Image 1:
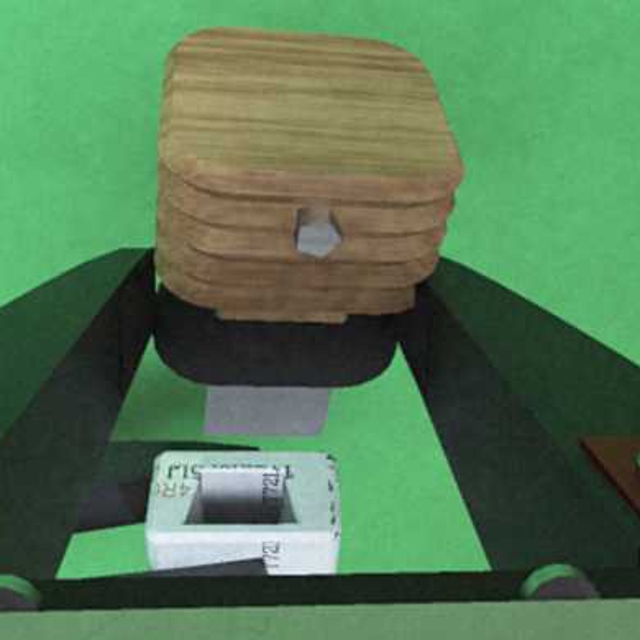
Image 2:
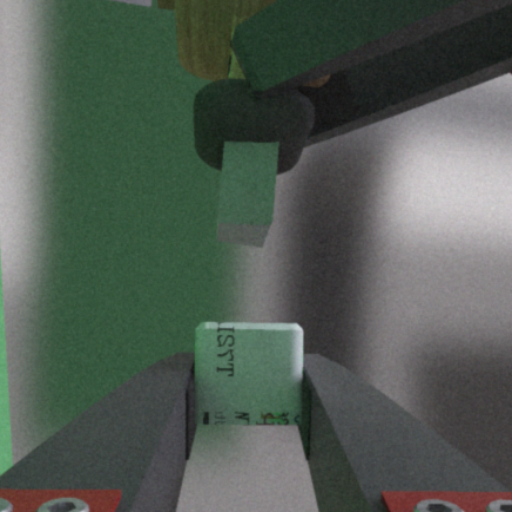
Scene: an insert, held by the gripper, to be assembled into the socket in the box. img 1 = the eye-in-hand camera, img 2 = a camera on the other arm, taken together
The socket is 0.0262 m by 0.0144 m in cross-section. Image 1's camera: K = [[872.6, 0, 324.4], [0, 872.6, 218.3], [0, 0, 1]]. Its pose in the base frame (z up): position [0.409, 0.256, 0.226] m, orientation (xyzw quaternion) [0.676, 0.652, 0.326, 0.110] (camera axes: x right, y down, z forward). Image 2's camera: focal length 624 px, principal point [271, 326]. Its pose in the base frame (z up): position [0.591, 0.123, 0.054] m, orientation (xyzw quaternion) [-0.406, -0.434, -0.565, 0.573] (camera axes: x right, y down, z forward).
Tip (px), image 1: [261, 411]
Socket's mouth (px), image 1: [241, 495]
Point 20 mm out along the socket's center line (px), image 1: [242, 440]
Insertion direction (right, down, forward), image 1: [-0.06, 0.81, 0.58]
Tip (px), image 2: [242, 234]
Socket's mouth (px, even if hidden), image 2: [254, 326]
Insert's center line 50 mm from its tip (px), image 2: [256, 65]
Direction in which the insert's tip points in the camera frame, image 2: [-0.08, 0.99, -0.12]
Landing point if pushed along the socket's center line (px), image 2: [240, 326]
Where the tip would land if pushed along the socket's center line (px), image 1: [259, 482]
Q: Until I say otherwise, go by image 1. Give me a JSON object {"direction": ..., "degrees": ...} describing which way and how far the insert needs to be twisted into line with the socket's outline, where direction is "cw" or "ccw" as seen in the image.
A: {"direction": "cw", "degrees": 3}
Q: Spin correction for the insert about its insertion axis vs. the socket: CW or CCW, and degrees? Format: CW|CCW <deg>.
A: CW 3
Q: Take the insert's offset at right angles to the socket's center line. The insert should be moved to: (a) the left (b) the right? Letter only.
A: a
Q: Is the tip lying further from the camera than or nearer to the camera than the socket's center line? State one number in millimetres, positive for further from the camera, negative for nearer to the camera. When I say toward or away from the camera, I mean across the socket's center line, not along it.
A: 3.7
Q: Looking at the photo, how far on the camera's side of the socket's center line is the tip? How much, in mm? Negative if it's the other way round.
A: -3.7
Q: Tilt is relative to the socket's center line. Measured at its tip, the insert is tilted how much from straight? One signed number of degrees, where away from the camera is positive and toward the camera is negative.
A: +4°
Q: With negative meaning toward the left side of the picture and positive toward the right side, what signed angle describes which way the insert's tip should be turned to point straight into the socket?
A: +5°
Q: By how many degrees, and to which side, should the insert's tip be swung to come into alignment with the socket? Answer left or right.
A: 5 degrees, right
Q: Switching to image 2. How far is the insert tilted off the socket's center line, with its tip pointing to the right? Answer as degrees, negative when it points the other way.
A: -4
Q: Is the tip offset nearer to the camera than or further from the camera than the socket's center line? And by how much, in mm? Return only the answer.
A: Further, 4.1 mm
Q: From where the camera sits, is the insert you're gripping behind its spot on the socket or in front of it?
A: Behind
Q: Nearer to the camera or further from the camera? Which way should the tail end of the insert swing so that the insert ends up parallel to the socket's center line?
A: Nearer
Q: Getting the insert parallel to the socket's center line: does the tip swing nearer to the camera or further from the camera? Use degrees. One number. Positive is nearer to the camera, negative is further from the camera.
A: -5
